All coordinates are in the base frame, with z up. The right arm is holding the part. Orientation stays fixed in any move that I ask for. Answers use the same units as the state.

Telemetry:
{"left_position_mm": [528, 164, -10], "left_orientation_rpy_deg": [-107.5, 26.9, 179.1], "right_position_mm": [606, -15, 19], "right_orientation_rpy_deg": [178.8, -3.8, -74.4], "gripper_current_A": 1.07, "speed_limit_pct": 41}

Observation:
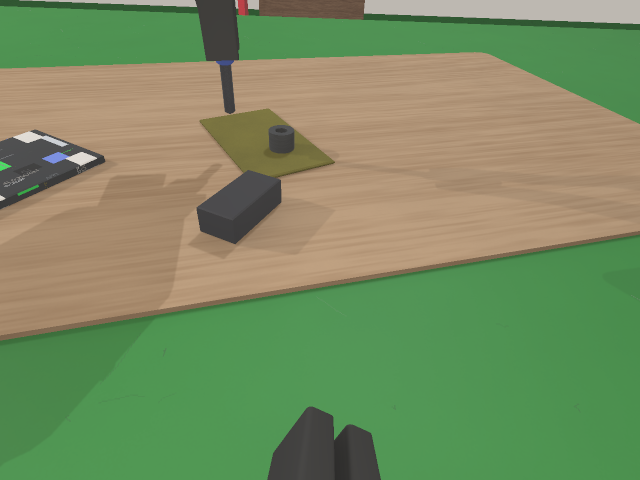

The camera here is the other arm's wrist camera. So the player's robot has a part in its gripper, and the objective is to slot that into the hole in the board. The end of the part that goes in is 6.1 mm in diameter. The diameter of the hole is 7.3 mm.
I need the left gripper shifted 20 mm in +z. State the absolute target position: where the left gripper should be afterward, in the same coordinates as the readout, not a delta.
[528, 164, 10]
